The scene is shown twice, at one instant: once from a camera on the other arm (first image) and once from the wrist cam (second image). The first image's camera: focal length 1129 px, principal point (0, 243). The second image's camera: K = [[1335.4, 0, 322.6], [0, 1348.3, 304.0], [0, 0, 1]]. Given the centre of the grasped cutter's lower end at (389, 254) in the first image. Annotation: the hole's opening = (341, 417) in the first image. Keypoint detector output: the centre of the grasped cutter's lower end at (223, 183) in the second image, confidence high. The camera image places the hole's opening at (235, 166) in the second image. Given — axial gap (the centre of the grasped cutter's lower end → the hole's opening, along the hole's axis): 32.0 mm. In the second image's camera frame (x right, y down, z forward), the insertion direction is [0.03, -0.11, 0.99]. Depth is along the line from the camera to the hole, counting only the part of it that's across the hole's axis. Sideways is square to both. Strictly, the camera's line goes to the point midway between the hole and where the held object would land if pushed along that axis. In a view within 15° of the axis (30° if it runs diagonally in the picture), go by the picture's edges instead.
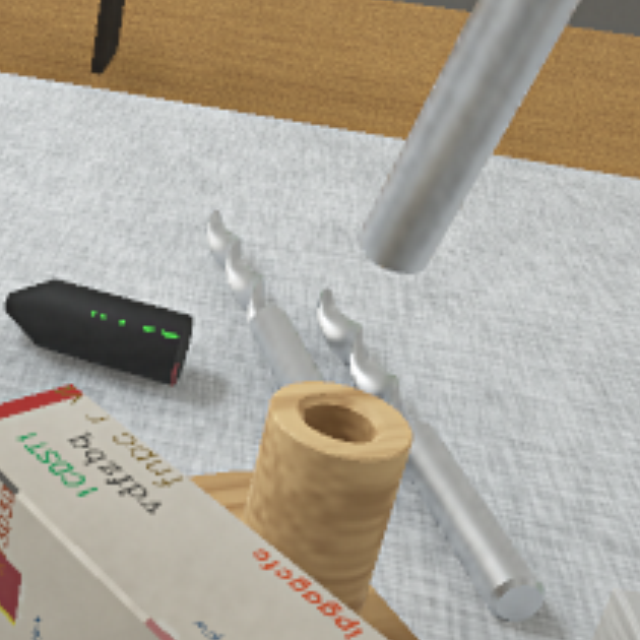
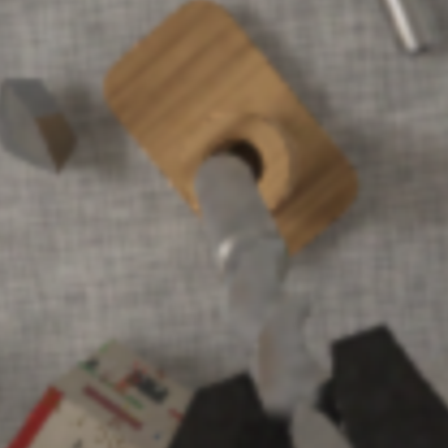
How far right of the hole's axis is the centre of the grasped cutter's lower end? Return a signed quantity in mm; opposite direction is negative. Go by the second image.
+0.7

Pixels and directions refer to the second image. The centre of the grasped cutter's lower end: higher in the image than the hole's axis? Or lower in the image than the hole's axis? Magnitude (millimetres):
2.7 mm lower

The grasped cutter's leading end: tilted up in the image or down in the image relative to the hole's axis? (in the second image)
up

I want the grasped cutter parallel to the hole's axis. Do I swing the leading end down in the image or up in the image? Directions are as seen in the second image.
down

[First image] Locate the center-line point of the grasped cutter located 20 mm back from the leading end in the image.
(445, 151)

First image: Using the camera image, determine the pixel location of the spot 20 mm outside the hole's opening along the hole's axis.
(368, 314)

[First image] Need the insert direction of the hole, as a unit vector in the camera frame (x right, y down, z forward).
[-0.10, 0.91, 0.41]

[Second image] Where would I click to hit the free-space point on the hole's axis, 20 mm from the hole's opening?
(226, 168)

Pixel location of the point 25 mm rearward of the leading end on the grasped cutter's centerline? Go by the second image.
(235, 214)

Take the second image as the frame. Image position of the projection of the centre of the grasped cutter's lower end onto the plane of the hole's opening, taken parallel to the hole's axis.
(238, 179)

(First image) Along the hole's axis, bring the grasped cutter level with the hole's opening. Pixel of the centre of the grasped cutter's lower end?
(343, 426)
